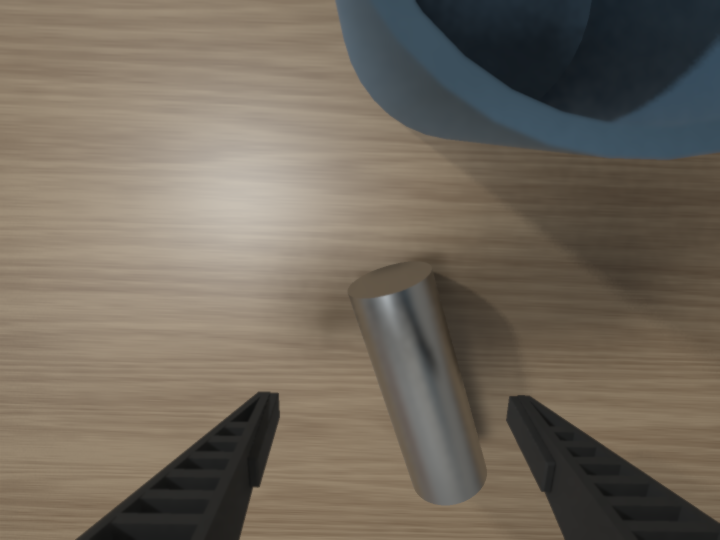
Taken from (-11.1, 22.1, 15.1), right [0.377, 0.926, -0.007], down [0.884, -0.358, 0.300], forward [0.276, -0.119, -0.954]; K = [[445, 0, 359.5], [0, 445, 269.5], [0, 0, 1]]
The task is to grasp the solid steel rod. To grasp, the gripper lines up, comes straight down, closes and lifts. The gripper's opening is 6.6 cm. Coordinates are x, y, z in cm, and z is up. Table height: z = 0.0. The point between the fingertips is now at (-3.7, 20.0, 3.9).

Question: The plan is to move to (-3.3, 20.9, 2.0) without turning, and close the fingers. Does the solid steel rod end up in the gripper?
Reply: No.
